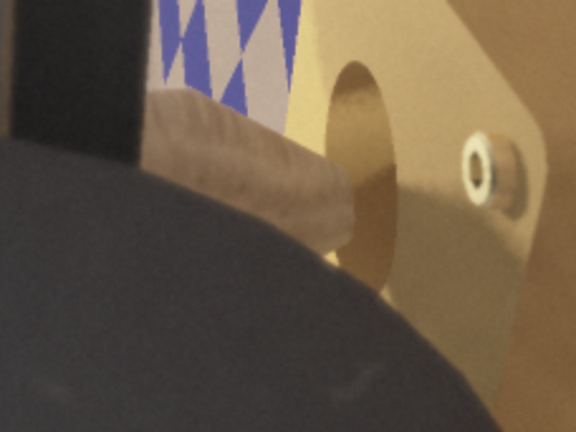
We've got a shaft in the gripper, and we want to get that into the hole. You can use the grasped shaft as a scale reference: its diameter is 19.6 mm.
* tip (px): [343, 203]
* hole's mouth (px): [357, 179]
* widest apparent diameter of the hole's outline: 242 px
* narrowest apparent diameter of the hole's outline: 72 px
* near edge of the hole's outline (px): [397, 179]
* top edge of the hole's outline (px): [351, 61]
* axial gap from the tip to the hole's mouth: 2 mm
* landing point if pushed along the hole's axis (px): [370, 204]

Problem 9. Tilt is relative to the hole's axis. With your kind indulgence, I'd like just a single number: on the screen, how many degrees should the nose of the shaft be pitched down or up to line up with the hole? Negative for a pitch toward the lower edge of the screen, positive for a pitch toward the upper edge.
-2°

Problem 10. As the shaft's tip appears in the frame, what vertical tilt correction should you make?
Tip tilted down

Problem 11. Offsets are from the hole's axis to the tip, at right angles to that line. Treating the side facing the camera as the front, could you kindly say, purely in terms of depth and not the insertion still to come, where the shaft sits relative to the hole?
In front of it

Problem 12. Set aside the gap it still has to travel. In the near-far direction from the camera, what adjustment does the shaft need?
Move it farther from the camera.

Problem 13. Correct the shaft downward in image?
No

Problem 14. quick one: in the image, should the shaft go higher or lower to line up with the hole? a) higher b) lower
a
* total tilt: 3°
